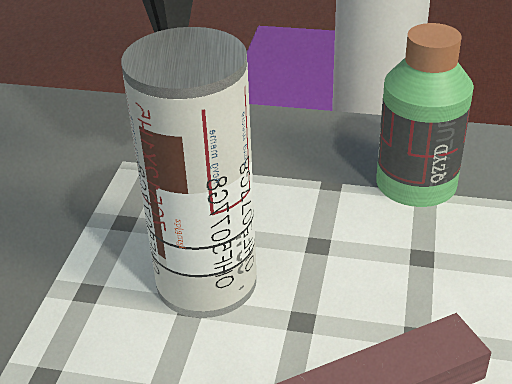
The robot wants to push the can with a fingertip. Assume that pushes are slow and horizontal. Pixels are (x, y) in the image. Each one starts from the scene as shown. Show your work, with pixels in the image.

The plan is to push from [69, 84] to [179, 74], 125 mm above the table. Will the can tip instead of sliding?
Center of mass: [196, 180]
The push is 125 mm up, and the edge of the base is 26 mm past the center of mass.
Tipping takes table friction over about 0.2, and most tables have more.
Answer: Yes

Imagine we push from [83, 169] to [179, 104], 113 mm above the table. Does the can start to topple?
Center of mass: [196, 180]
The push is 113 mm up, and the edge of the base is 26 mm past the center of mass.
Tipping takes table friction over about 0.2, and most tables have more.
Answer: Yes
